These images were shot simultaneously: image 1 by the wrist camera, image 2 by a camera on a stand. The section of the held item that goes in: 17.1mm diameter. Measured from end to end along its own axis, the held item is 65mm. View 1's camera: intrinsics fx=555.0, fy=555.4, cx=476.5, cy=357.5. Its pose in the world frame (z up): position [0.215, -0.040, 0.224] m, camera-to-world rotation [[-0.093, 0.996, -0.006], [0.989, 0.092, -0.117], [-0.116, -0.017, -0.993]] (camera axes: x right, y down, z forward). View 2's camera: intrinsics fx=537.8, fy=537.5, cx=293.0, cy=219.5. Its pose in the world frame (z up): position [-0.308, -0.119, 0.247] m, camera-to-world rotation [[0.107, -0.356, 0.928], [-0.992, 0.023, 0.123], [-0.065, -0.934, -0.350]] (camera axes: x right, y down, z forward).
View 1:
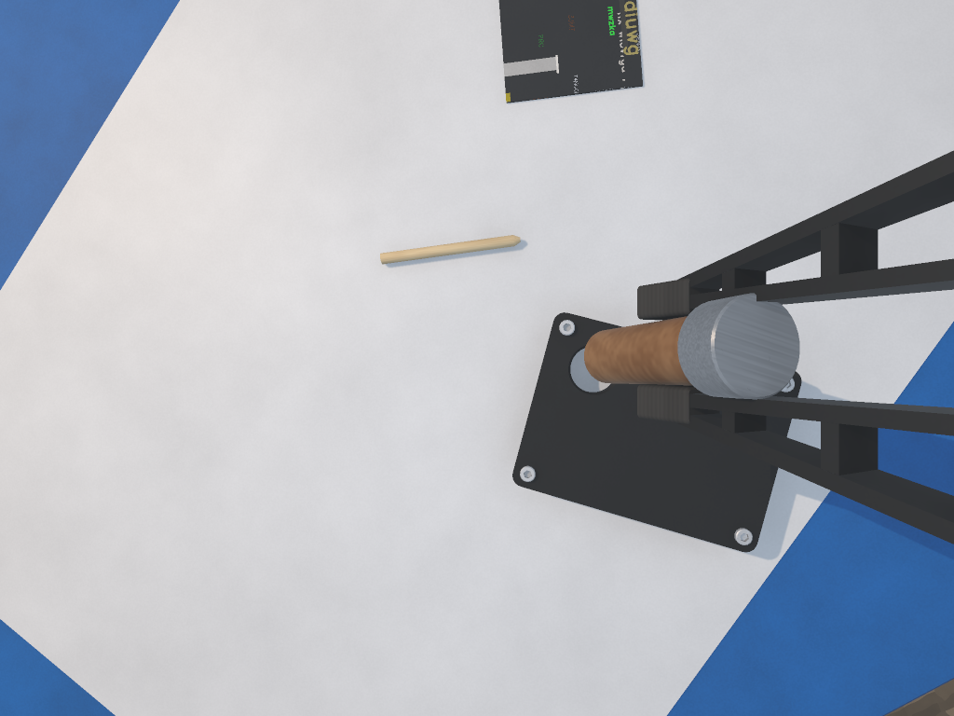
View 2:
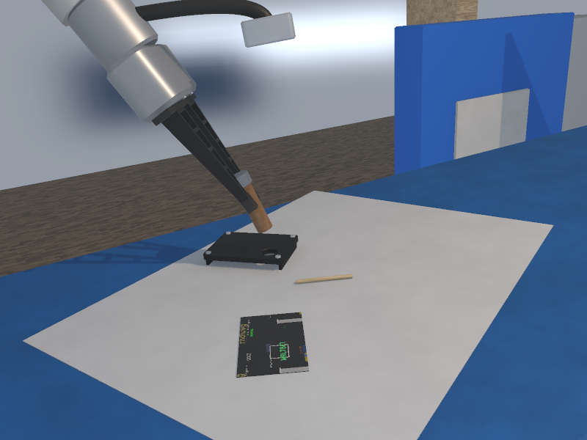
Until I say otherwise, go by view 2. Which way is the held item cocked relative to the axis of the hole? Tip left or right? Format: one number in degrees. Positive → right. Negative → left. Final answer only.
21.3
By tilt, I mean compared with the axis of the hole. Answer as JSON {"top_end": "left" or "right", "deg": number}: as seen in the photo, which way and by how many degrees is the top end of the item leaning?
{"top_end": "left", "deg": 21.3}
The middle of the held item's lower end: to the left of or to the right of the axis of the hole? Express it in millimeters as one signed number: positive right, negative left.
-2.3
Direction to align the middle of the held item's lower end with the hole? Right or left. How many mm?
right, 2.3 mm
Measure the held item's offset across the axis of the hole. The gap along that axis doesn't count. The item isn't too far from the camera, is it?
No, it isn't.
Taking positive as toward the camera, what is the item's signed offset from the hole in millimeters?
+4.0 mm
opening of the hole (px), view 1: (594, 369)
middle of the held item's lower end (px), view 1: (608, 356)
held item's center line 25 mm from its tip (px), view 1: (652, 353)
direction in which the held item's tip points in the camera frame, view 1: [-0.25, 0.03, 0.97]
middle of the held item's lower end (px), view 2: (265, 228)
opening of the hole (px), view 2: (269, 251)
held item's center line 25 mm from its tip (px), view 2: (254, 208)
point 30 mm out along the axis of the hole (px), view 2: (267, 225)
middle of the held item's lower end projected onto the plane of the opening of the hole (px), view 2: (267, 253)
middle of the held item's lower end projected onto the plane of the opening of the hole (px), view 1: (599, 358)
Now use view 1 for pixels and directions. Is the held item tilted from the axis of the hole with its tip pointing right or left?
left
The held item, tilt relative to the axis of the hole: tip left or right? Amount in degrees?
left, 21.3 degrees
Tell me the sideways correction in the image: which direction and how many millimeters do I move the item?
Left, 1.9 mm
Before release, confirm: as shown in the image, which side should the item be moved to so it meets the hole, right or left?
Left
